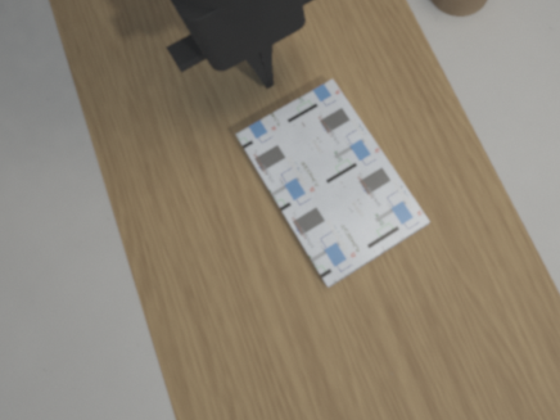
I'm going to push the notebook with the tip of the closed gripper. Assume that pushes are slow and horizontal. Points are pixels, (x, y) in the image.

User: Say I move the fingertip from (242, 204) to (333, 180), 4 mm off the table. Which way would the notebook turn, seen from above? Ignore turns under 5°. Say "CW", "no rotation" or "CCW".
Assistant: no rotation
